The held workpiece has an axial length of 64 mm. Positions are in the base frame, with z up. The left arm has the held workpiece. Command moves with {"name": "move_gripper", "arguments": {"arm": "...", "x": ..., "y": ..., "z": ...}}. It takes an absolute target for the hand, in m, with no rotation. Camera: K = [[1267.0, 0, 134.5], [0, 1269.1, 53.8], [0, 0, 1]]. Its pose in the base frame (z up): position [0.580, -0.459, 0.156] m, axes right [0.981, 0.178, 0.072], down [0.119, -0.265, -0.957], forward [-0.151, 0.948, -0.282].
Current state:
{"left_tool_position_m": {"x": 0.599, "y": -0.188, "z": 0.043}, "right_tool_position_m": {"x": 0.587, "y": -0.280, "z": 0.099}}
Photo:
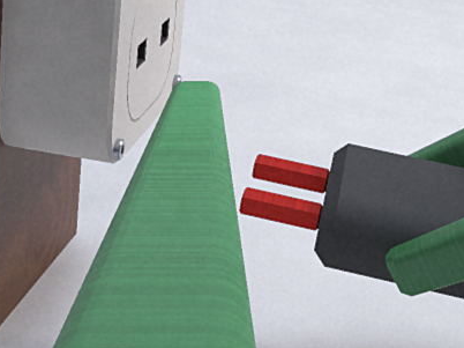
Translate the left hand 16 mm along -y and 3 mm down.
{"name": "move_gripper", "arguments": {"arm": "left", "x": 0.599, "y": -0.204, "z": 0.040}}
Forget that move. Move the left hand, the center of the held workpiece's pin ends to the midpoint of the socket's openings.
{"name": "move_gripper", "arguments": {"arm": "left", "x": 0.571, "y": -0.164, "z": 0.066}}
